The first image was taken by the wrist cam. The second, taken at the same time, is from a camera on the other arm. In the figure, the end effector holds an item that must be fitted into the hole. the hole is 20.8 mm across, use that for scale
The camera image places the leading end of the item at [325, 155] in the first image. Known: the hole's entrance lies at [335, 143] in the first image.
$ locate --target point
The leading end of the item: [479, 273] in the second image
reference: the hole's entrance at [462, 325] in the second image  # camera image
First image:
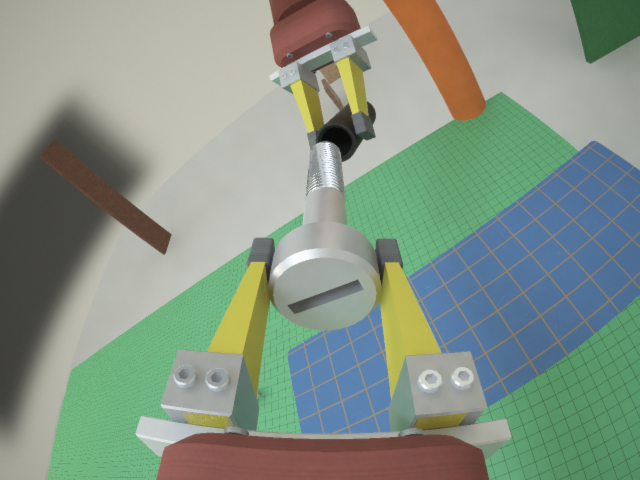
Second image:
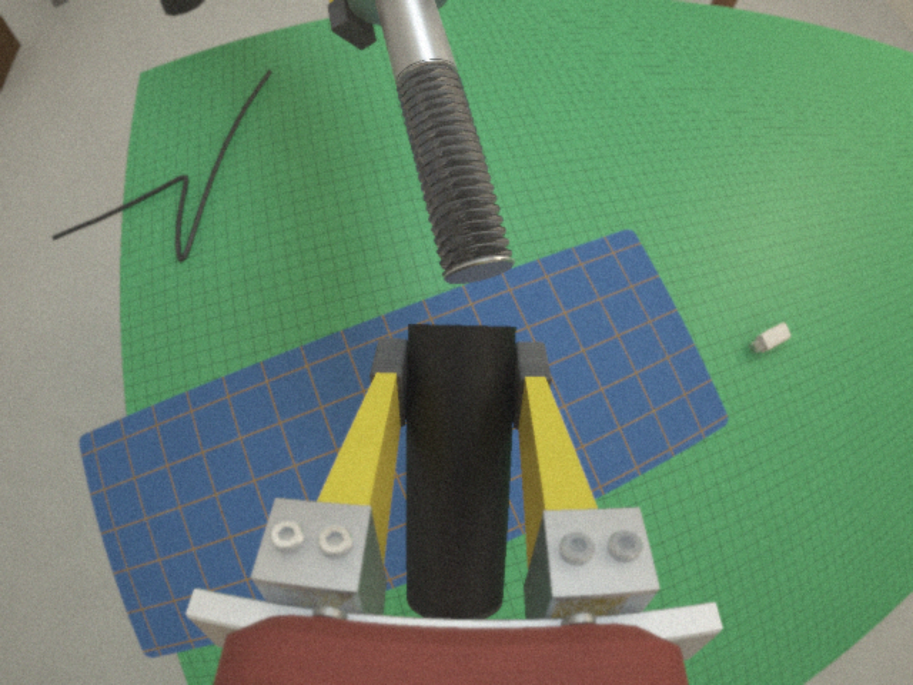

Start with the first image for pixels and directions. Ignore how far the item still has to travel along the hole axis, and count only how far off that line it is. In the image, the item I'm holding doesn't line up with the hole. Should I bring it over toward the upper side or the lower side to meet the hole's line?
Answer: upper
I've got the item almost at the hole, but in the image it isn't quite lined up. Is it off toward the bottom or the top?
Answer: bottom
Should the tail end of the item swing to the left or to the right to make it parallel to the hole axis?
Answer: left
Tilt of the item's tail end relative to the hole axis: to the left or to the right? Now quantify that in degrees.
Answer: right, 17°
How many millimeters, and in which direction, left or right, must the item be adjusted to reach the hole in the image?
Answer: 2.8 mm, right
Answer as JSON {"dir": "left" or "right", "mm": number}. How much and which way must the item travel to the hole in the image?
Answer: {"dir": "right", "mm": 2.8}
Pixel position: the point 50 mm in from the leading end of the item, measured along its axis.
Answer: [325, 192]
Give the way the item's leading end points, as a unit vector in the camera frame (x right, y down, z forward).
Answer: [0.01, -0.58, 0.81]
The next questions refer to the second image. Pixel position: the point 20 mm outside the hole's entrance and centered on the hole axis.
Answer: [463, 248]
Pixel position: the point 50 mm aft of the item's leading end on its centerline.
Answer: [437, 114]
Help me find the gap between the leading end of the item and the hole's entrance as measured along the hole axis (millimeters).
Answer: 13.8 mm
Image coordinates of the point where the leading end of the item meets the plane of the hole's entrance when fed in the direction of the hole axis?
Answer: [478, 325]
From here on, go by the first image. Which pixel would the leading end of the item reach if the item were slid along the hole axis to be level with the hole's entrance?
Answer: [331, 148]
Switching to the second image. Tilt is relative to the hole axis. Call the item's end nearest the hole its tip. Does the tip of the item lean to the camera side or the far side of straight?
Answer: It leans to the camera side, by 8°.
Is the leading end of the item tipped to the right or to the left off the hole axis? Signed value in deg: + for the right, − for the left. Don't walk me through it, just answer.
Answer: 15
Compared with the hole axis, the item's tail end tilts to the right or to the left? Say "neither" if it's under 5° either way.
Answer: left
